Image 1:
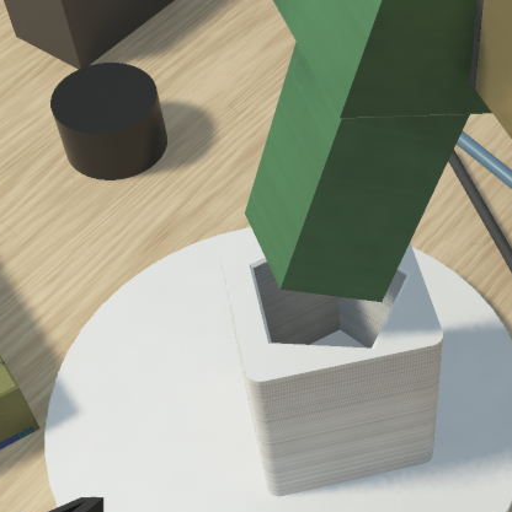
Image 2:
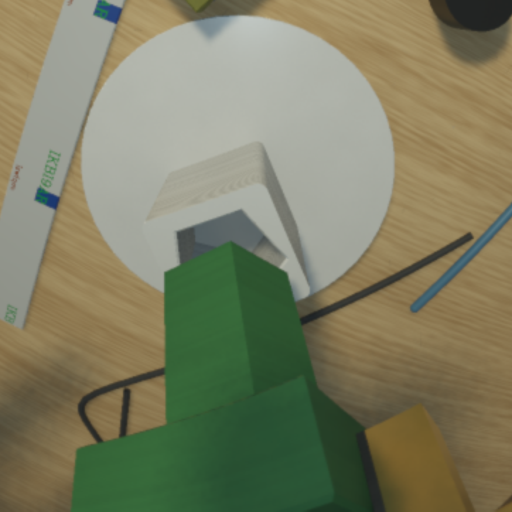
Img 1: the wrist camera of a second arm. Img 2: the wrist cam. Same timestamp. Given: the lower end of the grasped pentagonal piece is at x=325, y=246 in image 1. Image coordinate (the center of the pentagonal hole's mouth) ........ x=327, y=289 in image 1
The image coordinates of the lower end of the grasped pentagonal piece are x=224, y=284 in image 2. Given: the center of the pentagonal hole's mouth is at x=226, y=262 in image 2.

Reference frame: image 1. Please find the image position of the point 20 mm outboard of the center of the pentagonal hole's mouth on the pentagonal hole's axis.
x=323, y=228
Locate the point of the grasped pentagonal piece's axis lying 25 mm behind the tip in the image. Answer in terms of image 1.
x=359, y=157
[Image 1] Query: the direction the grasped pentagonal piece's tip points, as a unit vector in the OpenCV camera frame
[-0.31, 0.63, 0.71]
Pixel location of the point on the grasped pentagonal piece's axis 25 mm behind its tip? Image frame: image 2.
x=233, y=352
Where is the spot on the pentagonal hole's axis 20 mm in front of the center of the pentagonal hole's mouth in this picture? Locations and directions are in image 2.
x=223, y=294
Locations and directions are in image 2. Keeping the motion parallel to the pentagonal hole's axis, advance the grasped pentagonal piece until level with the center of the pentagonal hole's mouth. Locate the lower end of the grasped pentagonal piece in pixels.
x=227, y=262
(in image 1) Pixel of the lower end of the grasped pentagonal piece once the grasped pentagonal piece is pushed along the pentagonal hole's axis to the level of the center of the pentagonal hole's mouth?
x=327, y=289
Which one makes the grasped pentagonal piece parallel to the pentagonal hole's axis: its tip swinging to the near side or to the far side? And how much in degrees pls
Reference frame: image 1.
4.0° to the far side
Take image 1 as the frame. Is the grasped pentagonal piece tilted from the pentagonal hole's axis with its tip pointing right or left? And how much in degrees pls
17.9° left
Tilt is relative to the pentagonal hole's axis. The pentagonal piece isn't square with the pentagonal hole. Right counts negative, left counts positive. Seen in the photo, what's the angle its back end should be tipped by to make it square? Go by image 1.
17.9°
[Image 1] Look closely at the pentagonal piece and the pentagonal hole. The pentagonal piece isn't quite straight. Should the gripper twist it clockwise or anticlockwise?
clockwise
